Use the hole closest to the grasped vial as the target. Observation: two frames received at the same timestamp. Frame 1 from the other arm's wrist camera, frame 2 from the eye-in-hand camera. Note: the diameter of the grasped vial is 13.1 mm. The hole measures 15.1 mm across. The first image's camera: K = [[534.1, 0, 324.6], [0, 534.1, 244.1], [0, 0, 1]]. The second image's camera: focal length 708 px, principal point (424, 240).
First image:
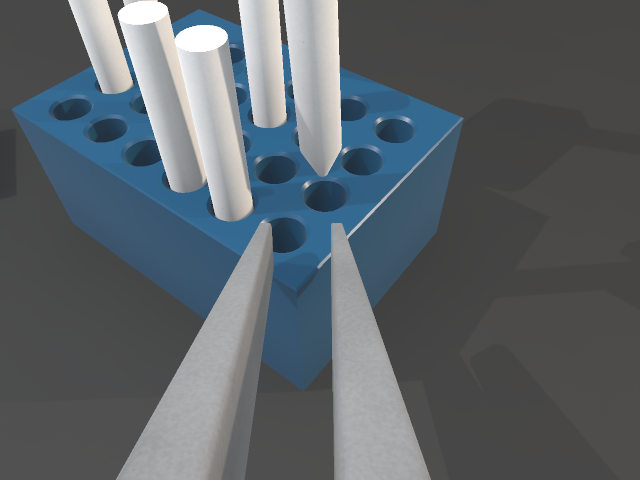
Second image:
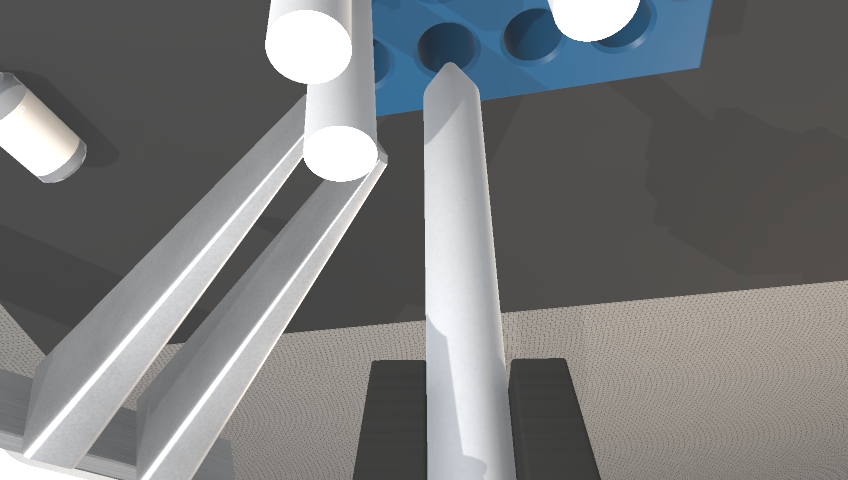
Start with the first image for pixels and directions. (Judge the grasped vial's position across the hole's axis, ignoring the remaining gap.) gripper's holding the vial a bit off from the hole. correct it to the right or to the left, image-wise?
to the right
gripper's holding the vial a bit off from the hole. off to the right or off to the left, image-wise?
to the left
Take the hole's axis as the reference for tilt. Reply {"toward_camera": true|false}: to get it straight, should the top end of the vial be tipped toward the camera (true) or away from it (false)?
{"toward_camera": false}
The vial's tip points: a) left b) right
b
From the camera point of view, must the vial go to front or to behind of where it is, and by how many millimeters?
To front, 1 mm
